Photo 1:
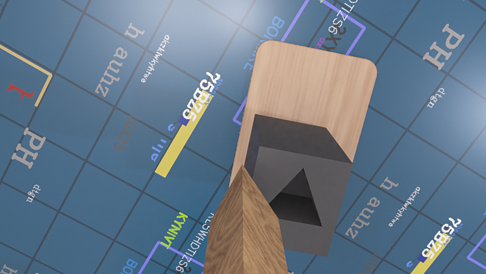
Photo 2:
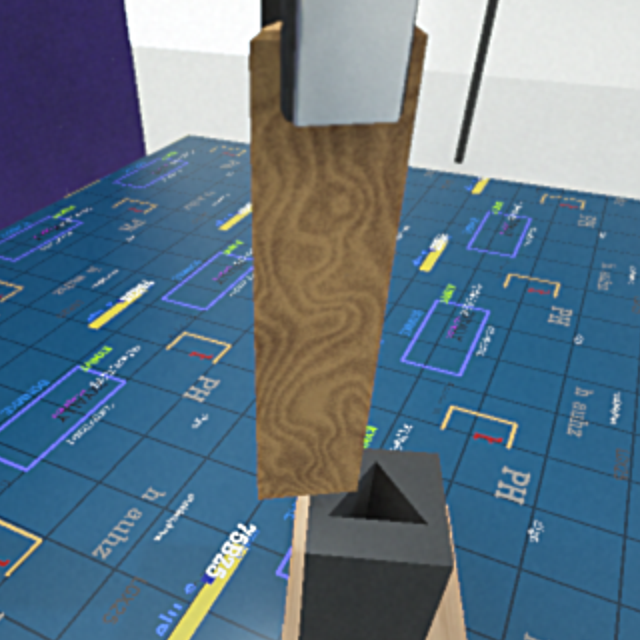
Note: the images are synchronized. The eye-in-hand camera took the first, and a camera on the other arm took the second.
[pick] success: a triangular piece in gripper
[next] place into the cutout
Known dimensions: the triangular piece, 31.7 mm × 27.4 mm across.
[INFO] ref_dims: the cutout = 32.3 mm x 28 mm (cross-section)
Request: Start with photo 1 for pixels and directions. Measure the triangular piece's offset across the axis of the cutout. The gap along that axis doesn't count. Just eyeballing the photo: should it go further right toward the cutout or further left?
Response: It should go further right.
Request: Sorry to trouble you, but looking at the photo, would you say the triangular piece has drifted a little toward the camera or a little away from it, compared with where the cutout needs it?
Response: toward
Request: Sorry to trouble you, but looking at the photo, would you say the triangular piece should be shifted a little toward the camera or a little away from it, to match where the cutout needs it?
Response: away
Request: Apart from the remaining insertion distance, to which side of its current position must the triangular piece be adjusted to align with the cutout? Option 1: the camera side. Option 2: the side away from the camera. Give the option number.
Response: 2
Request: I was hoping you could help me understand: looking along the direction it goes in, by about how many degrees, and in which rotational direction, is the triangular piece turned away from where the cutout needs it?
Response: 13° counterclockwise
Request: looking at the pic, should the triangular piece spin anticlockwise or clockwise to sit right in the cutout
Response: clockwise
